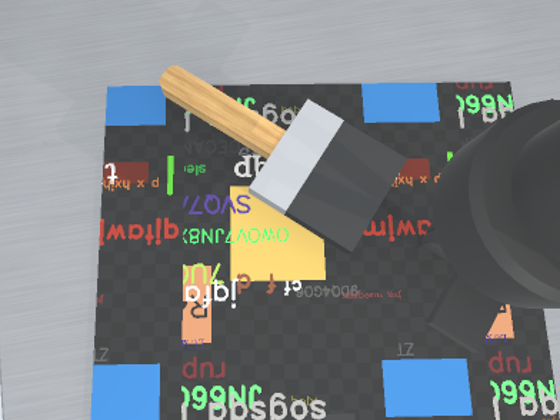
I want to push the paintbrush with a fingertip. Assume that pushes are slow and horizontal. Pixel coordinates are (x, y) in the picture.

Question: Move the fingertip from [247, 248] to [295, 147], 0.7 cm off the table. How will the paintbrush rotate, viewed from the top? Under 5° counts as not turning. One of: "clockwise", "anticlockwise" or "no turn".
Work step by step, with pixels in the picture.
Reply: In the picture, it goes mostly up.
The center of mass is at [293, 155].
The push's line passes through the center of mass.
Pushing up, through the center of mass, slides it with almost no turn.
Answer: no turn
